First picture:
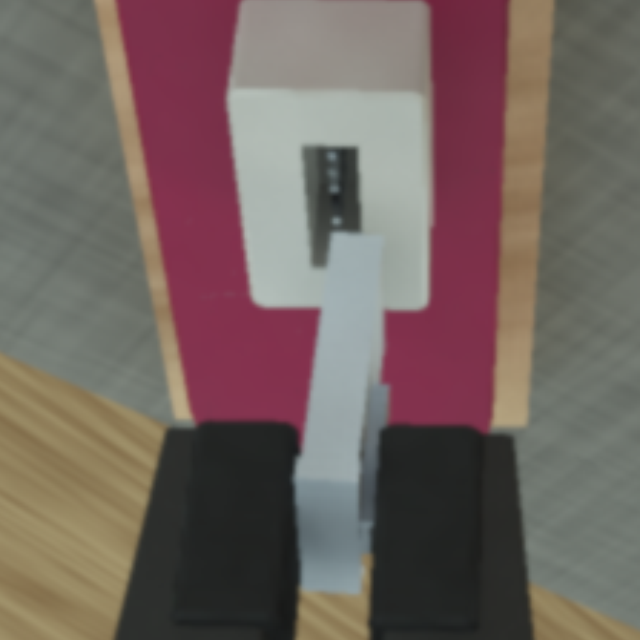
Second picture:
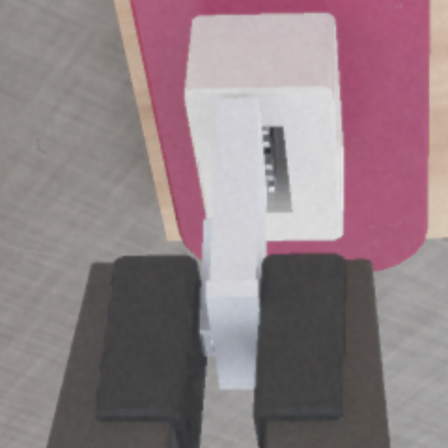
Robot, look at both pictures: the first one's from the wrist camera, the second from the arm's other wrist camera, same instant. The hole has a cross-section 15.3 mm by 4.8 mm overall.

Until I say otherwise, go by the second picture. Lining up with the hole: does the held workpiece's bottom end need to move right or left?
Right
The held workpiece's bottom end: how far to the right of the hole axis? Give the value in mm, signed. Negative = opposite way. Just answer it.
-3.1
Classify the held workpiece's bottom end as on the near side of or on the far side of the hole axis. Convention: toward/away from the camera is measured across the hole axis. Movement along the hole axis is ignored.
Near side
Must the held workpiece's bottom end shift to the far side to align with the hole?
Yes
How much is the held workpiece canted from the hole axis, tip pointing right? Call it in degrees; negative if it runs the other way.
-2
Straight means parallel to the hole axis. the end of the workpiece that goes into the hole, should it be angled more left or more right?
right
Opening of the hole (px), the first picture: (333, 209)
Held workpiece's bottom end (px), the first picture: (358, 289)
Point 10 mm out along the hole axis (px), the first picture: (326, 295)
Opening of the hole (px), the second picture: (267, 171)
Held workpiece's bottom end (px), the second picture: (242, 143)
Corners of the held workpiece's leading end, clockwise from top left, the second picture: (216, 97), (258, 95), (266, 186), (227, 187)
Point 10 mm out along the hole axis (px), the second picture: (263, 238)
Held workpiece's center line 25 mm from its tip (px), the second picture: (238, 327)
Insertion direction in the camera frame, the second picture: [0.02, -0.81, 0.58]
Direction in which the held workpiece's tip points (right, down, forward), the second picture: [-0.02, -0.81, 0.59]
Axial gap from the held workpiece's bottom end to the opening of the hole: 2.4 mm
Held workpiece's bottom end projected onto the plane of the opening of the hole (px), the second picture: (243, 127)
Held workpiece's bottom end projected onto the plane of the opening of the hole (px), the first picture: (360, 269)
